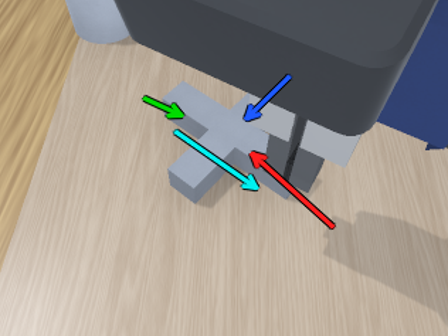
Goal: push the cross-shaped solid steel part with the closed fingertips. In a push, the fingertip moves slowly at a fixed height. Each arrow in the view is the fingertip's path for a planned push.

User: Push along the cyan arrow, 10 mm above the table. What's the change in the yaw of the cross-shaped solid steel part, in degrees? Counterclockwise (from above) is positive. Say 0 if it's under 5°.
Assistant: 44

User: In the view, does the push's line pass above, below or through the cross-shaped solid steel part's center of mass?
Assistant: Below it

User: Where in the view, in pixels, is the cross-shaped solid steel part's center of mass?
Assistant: (231, 137)

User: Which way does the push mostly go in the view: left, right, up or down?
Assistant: right
